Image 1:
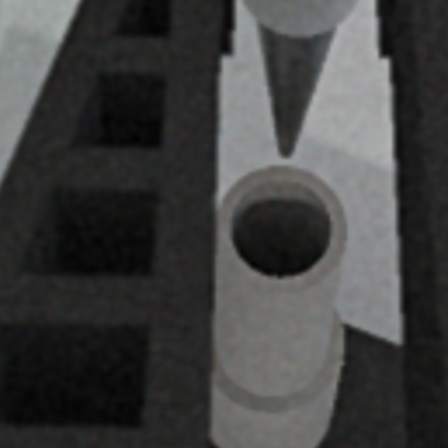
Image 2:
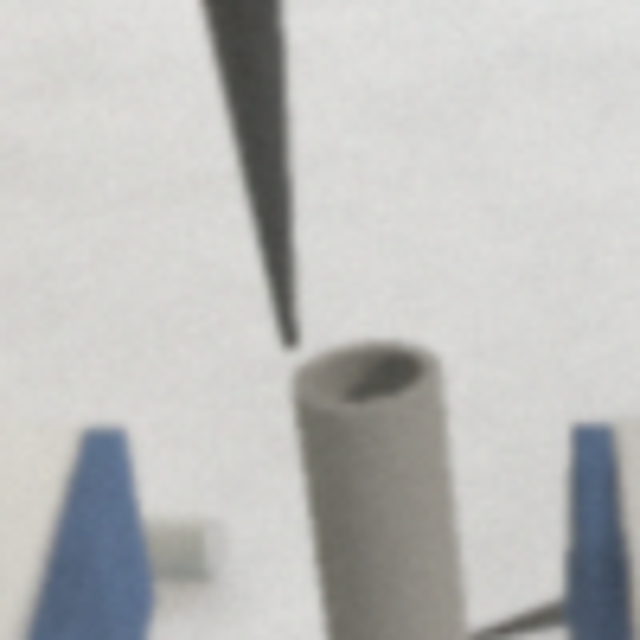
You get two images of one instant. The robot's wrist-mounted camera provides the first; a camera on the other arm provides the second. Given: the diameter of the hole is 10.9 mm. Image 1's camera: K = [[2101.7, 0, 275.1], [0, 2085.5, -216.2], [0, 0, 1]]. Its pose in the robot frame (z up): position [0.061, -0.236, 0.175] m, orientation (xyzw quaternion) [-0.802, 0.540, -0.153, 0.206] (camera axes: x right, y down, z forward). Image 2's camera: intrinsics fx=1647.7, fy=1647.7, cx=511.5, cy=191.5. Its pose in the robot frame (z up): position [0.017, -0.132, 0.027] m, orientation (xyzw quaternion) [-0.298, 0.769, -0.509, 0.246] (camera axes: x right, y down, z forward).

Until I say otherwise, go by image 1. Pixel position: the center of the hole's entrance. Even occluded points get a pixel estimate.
(281, 228)
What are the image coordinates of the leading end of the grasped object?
(286, 150)
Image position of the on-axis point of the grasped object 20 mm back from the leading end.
(291, 82)
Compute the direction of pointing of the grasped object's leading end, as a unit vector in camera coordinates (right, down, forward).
[-0.02, 0.50, 0.87]
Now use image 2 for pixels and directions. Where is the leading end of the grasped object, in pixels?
(290, 346)
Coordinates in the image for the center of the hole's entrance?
(366, 374)
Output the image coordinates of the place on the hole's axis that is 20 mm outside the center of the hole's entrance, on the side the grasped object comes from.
(342, 173)
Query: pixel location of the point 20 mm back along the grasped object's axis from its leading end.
(263, 148)
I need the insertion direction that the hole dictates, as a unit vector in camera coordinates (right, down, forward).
[0.08, 0.93, 0.36]
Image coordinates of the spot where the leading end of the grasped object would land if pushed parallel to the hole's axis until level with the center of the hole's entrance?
(292, 360)
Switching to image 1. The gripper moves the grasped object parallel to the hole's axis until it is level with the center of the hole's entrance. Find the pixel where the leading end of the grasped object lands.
(285, 155)
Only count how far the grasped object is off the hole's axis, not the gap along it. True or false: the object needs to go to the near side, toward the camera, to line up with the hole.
True
